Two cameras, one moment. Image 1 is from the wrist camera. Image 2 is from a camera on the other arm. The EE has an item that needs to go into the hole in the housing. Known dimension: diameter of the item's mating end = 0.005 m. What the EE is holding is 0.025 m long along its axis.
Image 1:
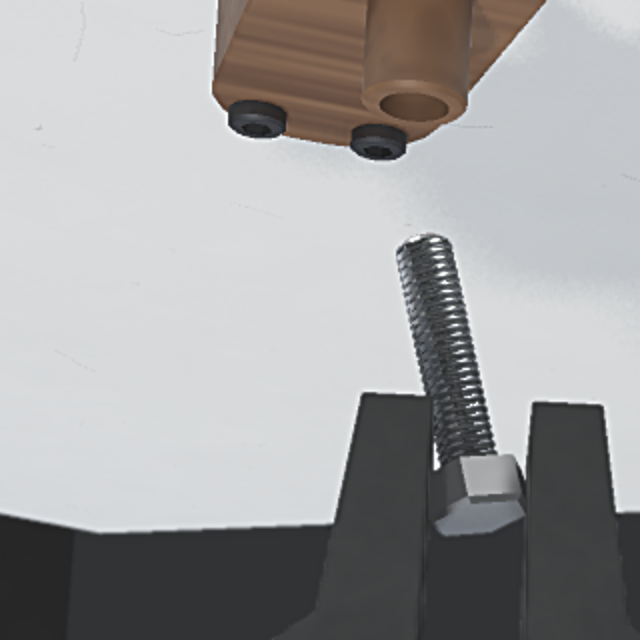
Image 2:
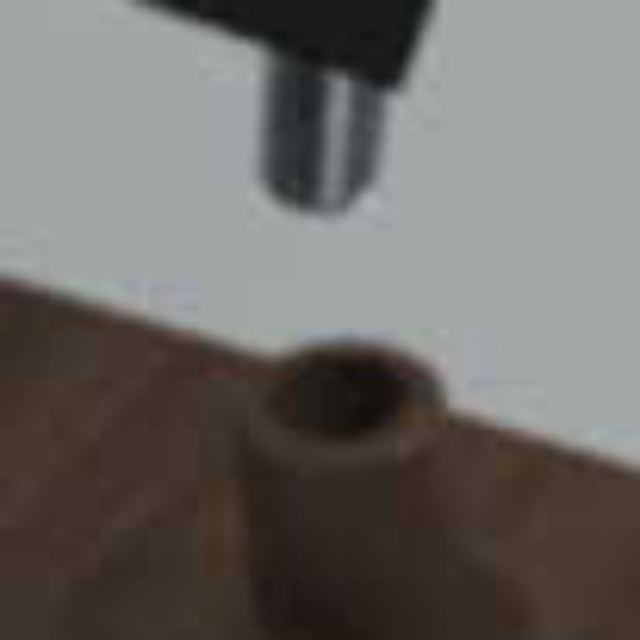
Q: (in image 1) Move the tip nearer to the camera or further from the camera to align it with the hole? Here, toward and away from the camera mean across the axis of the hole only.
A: further
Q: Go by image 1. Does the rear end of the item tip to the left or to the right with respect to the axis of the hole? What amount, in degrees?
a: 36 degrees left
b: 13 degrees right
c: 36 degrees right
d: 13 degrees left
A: b
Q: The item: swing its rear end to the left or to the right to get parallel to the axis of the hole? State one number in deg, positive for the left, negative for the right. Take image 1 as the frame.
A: 13
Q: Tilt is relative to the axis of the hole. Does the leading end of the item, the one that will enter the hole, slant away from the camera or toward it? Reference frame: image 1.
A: away
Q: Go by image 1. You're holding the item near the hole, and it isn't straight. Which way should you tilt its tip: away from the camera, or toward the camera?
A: toward
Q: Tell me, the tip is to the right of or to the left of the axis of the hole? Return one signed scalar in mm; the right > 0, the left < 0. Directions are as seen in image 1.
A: 1.4
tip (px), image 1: (423, 247)
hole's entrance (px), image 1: (414, 107)
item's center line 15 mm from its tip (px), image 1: (457, 407)
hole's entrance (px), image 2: (337, 398)
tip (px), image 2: (317, 171)
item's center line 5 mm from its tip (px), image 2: (323, 92)
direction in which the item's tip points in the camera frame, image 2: [-0.04, 0.66, 0.75]
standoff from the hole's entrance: 12.6 mm
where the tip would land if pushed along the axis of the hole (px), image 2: (343, 420)
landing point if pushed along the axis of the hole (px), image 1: (430, 105)
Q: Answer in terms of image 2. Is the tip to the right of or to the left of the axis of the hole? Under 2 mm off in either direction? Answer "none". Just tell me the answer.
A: none
